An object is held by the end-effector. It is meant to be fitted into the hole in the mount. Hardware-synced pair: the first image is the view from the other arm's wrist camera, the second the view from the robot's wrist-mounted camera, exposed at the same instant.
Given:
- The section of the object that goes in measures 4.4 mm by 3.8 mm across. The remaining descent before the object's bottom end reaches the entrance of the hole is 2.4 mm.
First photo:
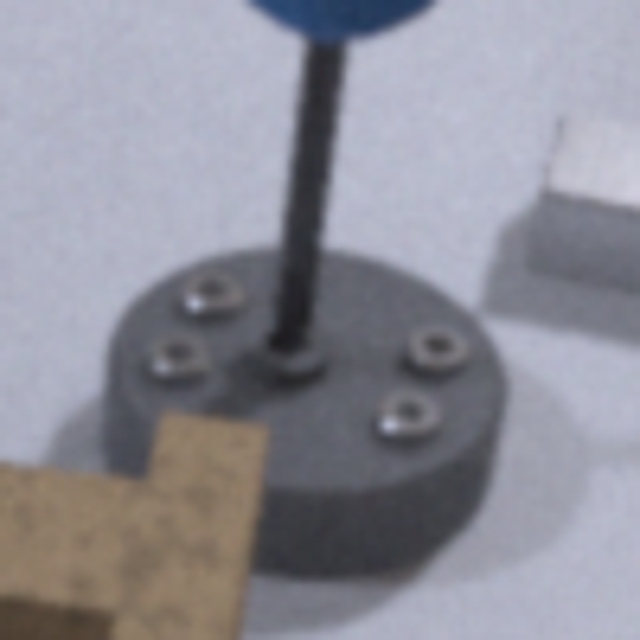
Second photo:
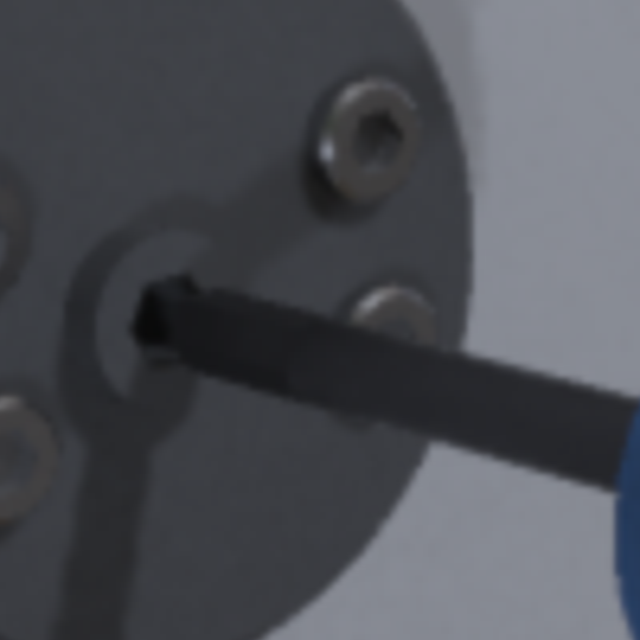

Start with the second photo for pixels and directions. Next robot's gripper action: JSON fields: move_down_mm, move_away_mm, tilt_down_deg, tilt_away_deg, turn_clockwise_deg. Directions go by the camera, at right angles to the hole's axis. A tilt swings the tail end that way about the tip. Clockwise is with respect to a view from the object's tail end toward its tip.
{"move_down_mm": 0.1, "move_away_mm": -0.1, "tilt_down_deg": 0, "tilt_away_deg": 0, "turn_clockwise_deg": 0}
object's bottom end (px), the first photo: (290, 323)
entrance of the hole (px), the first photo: (287, 341)
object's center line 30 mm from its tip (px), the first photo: (322, 80)
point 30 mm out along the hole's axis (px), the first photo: (318, 101)
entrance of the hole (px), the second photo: (171, 321)
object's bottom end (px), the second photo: (202, 328)
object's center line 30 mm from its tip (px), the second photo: (599, 438)
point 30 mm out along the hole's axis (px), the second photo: (561, 429)
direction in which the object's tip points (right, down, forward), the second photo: [-0.67, -0.22, 0.71]
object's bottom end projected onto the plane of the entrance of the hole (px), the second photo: (173, 321)
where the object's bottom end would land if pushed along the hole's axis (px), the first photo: (288, 341)
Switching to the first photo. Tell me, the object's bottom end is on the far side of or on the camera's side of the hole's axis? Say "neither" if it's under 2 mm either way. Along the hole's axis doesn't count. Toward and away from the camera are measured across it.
neither
